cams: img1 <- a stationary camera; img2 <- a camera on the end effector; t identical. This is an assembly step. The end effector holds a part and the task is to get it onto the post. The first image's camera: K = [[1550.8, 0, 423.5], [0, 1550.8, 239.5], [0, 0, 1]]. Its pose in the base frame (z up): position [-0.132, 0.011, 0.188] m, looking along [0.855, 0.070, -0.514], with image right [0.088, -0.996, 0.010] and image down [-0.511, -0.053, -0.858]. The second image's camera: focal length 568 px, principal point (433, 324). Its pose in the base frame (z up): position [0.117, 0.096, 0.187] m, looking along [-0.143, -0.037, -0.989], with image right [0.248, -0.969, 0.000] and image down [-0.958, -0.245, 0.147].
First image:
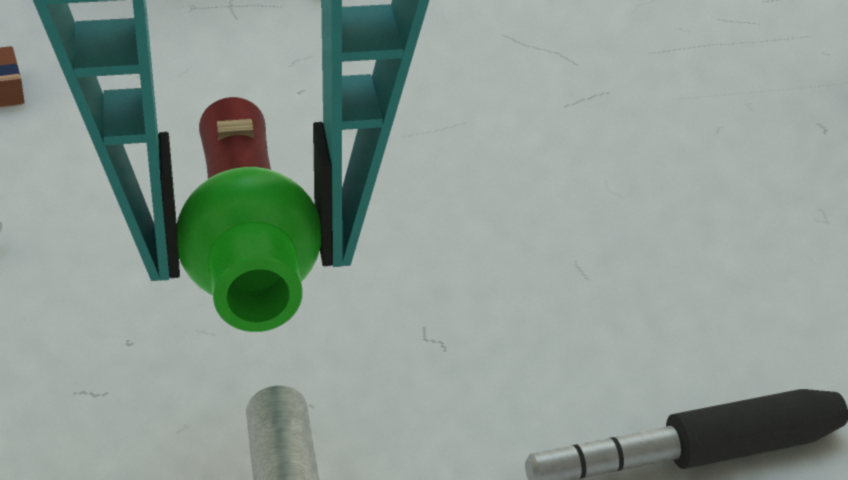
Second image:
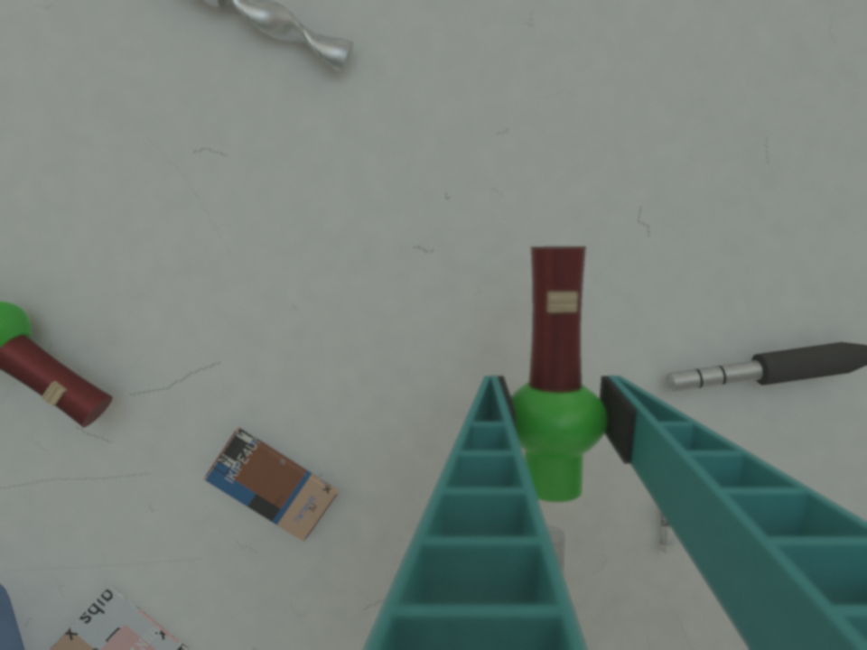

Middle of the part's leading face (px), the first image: (258, 296)
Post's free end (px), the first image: (276, 410)
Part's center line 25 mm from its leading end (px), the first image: (245, 216)
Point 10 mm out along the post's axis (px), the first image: (271, 371)
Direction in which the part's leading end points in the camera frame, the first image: [0.17, 0.51, -0.84]
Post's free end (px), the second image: (547, 533)
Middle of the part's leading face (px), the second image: (552, 490)
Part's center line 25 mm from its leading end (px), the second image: (555, 389)
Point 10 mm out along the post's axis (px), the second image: (548, 497)
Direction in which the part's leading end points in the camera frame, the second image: [0.01, 0.99, 0.15]
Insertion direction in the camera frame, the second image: [0.00, 0.99, 0.15]
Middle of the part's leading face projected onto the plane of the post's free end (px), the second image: (550, 553)
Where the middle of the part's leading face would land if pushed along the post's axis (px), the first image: (266, 357)

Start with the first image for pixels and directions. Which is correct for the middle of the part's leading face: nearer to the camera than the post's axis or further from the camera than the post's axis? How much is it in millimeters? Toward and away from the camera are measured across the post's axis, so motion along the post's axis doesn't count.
9.8 mm nearer

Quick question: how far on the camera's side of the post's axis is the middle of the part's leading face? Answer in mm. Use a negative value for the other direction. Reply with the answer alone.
9.8

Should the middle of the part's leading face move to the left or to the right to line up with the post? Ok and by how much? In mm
0.5 mm right

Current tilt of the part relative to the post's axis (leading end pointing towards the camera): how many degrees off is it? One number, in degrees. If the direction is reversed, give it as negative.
0

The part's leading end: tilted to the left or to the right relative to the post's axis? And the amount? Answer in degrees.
1° right

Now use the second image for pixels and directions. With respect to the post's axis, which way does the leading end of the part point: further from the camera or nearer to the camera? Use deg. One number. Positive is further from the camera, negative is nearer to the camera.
0
